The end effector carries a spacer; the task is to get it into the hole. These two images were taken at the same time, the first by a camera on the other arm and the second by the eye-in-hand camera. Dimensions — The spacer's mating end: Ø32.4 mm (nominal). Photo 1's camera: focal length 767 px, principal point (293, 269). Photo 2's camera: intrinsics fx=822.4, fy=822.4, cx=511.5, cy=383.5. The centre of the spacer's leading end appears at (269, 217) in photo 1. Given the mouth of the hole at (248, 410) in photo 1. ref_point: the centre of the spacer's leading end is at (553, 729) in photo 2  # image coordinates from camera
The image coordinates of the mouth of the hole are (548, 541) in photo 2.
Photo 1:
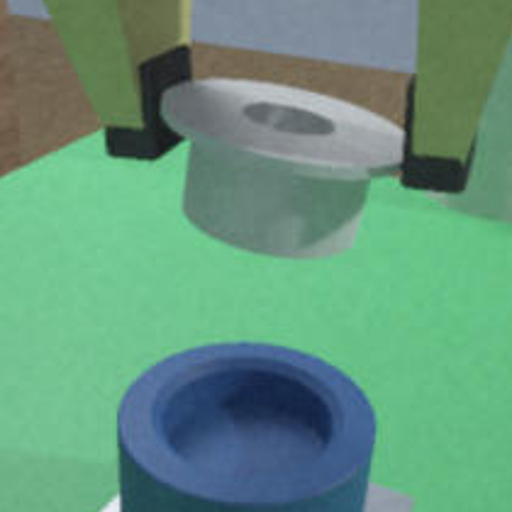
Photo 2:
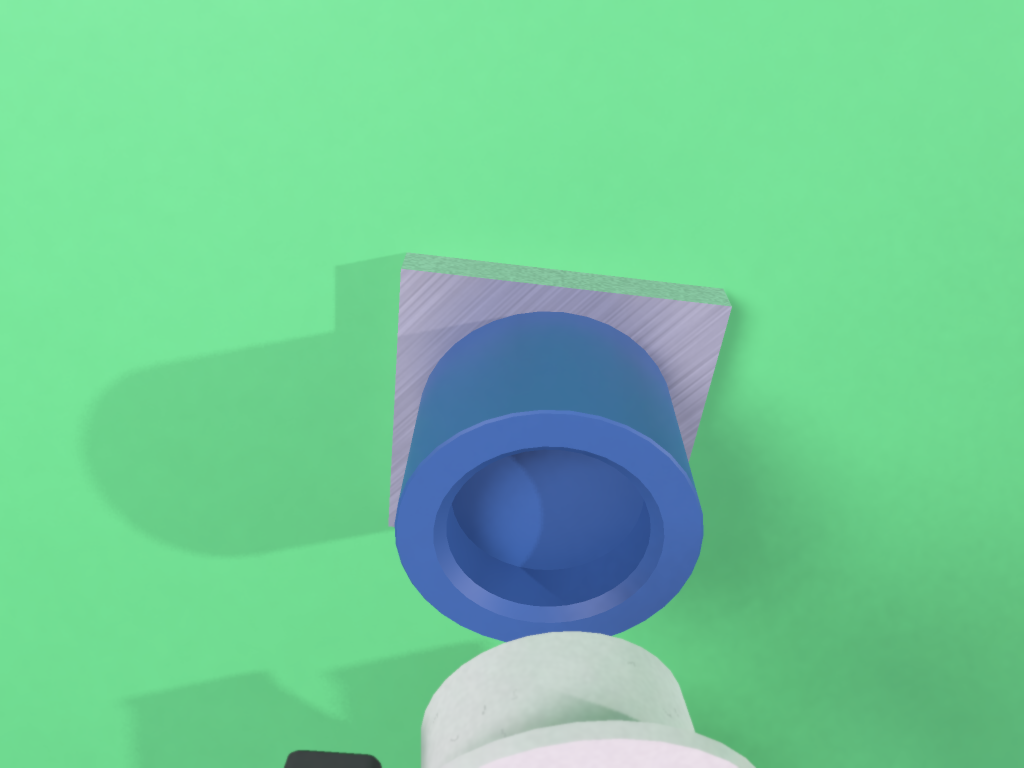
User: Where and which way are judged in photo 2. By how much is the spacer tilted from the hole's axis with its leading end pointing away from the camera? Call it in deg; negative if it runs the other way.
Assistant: 2
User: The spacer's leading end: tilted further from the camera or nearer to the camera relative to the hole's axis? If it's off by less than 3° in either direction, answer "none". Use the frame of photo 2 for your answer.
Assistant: none
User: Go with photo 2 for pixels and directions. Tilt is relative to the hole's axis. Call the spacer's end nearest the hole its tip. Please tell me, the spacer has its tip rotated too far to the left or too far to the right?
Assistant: Too far to the left.
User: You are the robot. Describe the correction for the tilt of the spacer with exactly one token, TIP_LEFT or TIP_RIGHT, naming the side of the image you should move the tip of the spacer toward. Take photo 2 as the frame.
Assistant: TIP_RIGHT
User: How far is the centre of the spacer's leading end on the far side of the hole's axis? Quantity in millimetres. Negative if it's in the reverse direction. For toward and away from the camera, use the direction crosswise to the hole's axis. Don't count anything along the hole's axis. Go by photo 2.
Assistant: -5.5
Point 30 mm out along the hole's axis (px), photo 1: (256, 279)
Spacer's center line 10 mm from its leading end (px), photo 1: (280, 166)
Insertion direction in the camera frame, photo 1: [-0.08, 0.89, 0.46]
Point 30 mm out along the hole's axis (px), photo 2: (552, 689)
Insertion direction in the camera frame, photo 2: [0.02, -0.51, 0.86]
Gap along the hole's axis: 40.2 mm
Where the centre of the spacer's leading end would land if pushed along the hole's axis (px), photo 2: (548, 515)
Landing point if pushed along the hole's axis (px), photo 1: (257, 395)
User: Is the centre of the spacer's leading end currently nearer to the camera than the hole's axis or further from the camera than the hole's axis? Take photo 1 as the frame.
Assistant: Further
